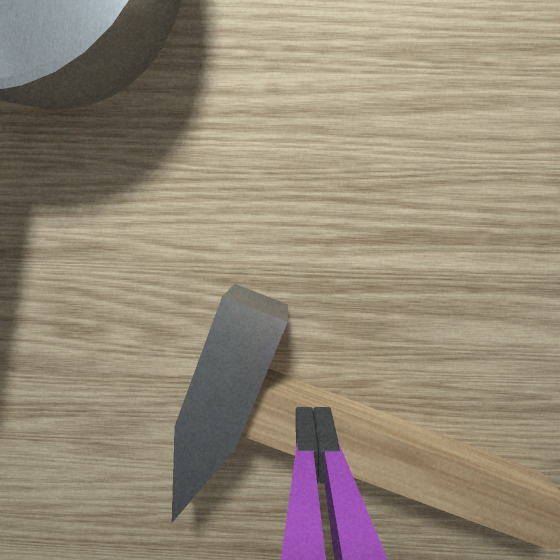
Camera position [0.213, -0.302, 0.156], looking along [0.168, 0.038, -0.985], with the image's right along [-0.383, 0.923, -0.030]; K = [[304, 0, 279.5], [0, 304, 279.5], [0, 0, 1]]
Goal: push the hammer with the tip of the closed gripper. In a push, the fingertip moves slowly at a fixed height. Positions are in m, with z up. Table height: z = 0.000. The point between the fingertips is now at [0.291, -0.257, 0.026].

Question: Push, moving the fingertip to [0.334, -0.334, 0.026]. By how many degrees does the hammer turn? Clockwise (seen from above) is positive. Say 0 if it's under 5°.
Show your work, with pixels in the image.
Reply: The push goes from [313, 420] to [131, 435].
In the image, it goes mostly left.
The center of mass is at [242, 392]. Projected to the push's height, it's at [238, 404].
The push's line passes below the center of mass.
Pushing left, below the center of mass, turns it clockwise.
Answer: 36
